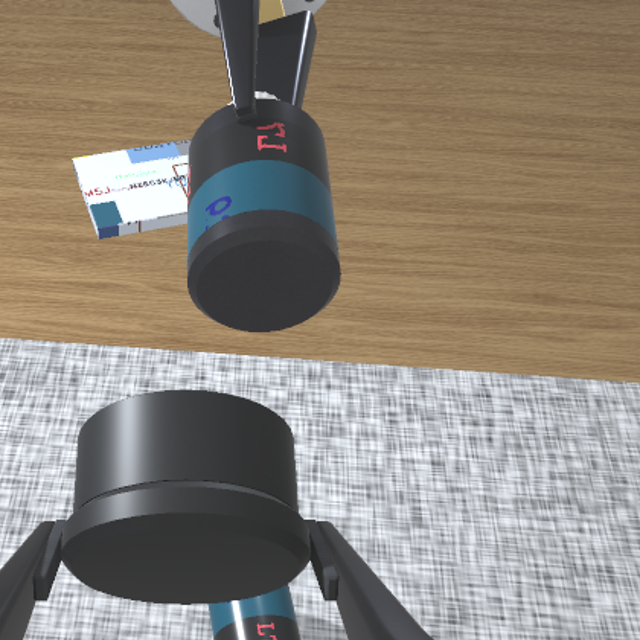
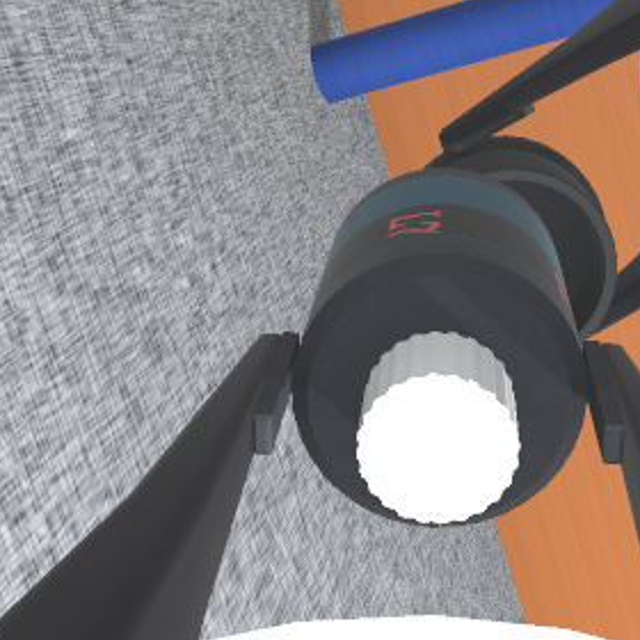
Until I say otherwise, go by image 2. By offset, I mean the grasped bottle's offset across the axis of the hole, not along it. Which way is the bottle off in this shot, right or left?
It's off to the left.

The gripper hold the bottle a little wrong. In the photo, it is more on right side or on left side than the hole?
Left side

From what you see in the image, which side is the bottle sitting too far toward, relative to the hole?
The left

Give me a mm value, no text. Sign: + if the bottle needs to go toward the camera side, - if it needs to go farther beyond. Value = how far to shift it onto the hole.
-16.7

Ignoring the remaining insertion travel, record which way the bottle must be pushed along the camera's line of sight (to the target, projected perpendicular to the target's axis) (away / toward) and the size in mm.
Away, 16.7 mm

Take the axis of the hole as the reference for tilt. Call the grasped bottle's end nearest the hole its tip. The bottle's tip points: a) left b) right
b

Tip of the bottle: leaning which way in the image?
Right

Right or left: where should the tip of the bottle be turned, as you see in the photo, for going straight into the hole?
left
